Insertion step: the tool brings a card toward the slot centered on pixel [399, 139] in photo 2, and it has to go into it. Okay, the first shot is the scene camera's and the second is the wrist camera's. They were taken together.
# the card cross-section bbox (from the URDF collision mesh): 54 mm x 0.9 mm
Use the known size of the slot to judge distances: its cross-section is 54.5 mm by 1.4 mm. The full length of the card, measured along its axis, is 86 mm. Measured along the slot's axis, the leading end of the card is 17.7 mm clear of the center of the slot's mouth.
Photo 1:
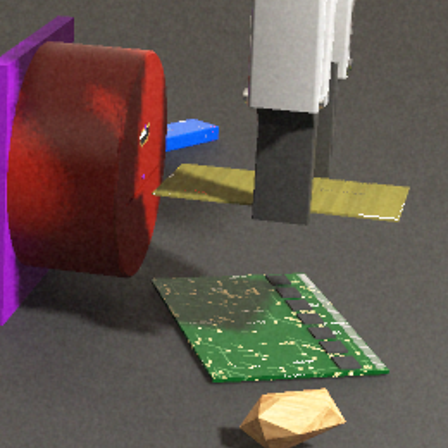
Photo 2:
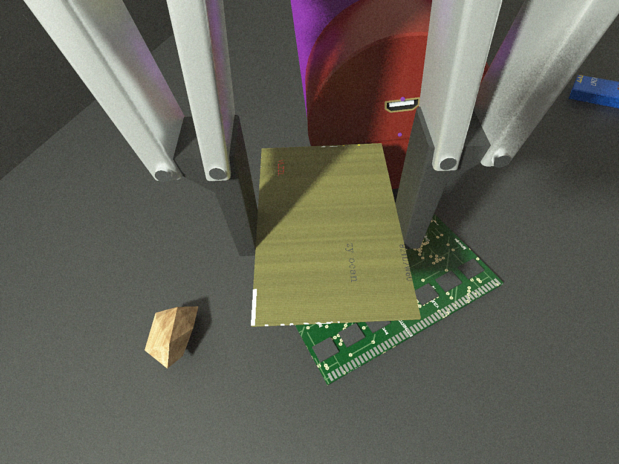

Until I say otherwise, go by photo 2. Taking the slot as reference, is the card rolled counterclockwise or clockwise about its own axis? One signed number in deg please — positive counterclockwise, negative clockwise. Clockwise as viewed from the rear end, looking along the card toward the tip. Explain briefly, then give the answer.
Across its tip, its midline runs from (264, 148) to (378, 143)
Matched to the slot, that would run from (265, 152) to (378, 139)
So it's rolled about 5° clockwise
Final answer: -5

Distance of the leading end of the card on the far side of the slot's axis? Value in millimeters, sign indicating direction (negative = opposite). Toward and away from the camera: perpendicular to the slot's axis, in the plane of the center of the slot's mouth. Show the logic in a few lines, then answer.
Photo 2: tip at (321, 146), slot at (399, 139)
Photo 1: tip at (167, 178), slot at (142, 185)
Let g be the gap along the axis, d the offset away from photo 2's camera, and s the offset to the right in photo 2
s ≈ -36.4 mm
In photo 2 it looks -7.7 mm out along the axis: 0.66 g + 0.75 d + 0.1 s = -7.7
In photo 1 it looks 8.9 mm out along the axis: 0.98 g + 0.09 d + 0.18 s = 8.9
Solving: g = 17.7 mm, d = -21.0 mm
Final answer: -21.0
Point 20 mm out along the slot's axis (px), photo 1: (192, 190)
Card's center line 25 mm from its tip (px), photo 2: (324, 185)
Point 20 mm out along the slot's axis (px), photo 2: (406, 167)
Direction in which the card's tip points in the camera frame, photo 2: [-0.03, -0.79, 0.62]
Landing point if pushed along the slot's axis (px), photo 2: (319, 122)
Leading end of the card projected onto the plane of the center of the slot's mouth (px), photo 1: (120, 173)
